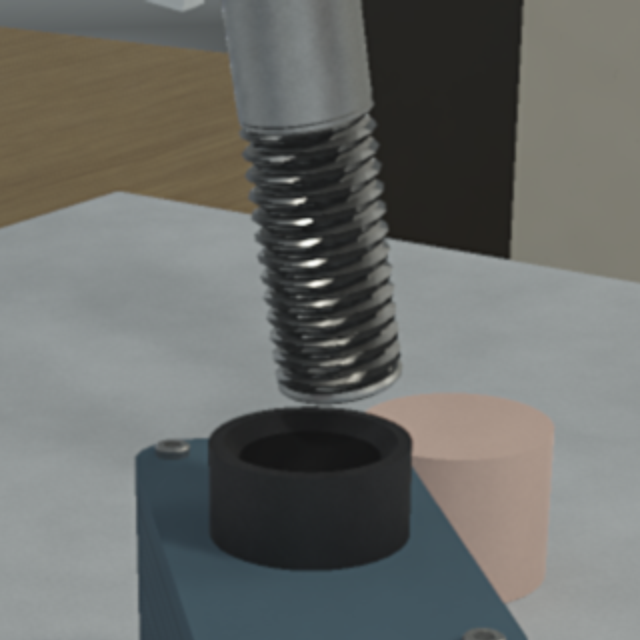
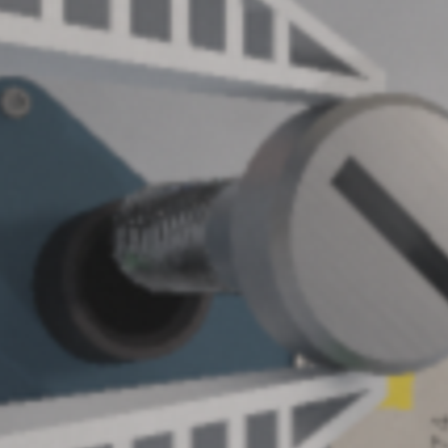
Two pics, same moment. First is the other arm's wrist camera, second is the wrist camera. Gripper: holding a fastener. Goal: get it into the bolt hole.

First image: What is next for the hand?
Swing the fastener's rear end 8° right and 4° away from the camera, pivoting on its tip. Move the fastener 3.6 mm left and 4.2 mm towards the camera. Then guide it straight in.
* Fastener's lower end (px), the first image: (340,380)
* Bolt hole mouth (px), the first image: (310,440)
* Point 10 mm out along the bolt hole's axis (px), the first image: (311,363)
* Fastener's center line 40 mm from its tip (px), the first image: (298,59)
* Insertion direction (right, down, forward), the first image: [0.04, 0.91, 0.41]
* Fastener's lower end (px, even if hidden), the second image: (159,236)
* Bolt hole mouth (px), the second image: (141,277)
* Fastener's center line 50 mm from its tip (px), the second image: (320,234)
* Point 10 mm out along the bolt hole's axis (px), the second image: (170,270)
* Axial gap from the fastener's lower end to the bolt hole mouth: 6.4 mm
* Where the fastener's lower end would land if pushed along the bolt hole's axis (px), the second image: (141,241)
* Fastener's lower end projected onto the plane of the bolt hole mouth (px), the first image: (339,429)
